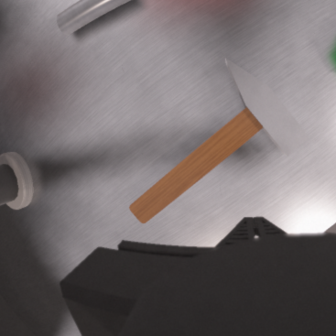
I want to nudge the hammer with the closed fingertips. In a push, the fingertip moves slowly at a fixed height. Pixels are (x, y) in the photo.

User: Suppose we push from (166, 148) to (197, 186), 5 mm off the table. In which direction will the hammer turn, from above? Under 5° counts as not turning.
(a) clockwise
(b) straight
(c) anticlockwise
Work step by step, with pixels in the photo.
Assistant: In the photo, it goes mostly down.
The center of mass is at (260, 116).
The push's line passes left of the center of mass.
Pushing down, left of the center of mass, turns it counterclockwise.
Answer: c
